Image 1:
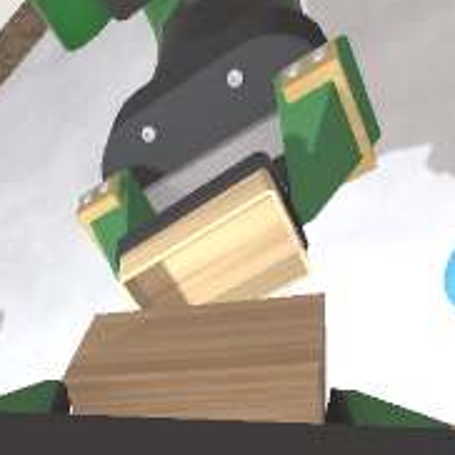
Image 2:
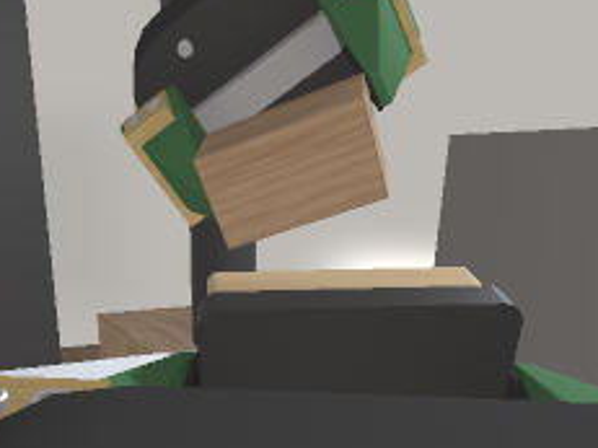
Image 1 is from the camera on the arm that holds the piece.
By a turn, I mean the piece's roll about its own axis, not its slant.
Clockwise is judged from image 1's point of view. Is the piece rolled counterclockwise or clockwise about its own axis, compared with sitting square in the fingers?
Counterclockwise
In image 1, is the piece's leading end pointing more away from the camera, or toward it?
Away
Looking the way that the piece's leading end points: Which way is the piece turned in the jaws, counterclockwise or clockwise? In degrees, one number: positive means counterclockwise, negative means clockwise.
12
